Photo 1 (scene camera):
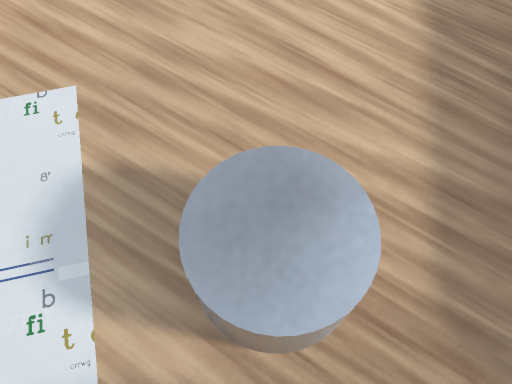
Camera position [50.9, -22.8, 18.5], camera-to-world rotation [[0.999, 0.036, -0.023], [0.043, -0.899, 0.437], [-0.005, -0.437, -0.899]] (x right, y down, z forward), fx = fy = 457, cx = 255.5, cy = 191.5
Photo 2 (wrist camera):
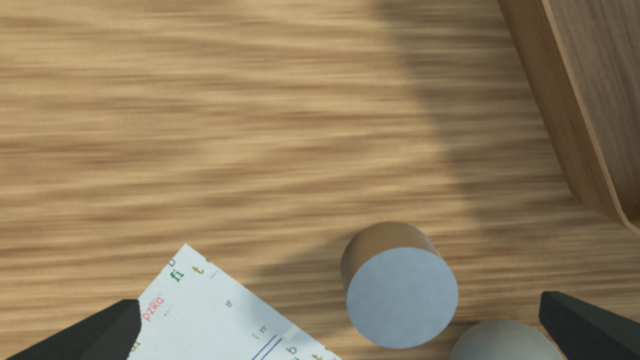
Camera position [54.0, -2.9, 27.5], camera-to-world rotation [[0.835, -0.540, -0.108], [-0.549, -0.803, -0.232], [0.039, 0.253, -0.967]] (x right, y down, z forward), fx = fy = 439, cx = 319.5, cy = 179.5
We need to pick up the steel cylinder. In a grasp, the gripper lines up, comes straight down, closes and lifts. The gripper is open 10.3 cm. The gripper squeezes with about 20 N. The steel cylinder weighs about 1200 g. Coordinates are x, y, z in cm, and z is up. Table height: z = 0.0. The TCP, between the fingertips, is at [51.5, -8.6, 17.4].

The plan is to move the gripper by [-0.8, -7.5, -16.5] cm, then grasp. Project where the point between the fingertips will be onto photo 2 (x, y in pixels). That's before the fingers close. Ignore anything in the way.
[372, 264]

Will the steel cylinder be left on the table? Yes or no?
No

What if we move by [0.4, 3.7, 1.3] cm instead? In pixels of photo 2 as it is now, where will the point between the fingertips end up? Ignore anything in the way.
[272, 202]

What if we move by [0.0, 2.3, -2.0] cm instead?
[294, 212]

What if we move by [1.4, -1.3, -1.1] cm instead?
[405, 298]

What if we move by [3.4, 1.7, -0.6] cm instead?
[418, 175]

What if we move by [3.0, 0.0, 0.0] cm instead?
[445, 246]

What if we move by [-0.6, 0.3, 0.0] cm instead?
[316, 312]

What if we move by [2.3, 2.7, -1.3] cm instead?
[358, 162]
